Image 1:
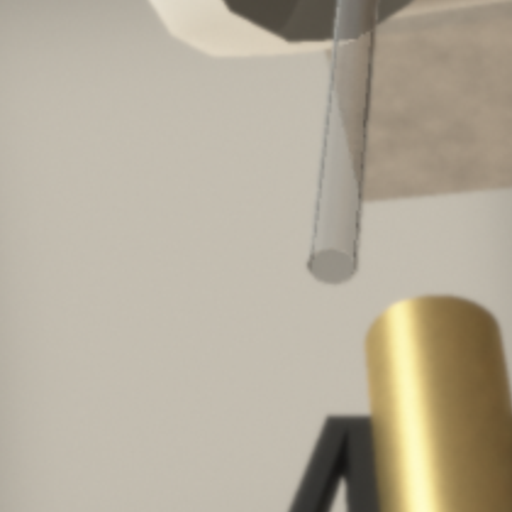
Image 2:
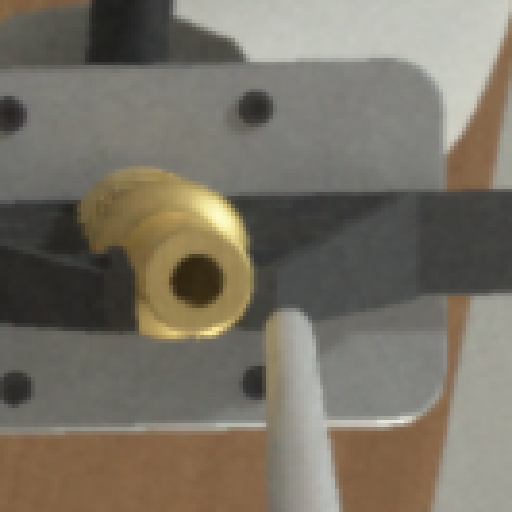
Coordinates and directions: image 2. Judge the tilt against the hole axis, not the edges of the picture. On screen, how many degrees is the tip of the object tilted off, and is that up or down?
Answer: 3°, up

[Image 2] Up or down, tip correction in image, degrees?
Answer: Down 3°

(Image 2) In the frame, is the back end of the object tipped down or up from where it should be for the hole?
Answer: down

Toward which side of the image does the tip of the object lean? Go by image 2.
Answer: Right

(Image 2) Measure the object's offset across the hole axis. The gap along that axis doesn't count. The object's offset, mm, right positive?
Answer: 7.4 mm

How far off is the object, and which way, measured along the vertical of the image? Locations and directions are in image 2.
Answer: 3.9 mm toward the bottom

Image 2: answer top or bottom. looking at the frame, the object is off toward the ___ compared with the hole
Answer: bottom
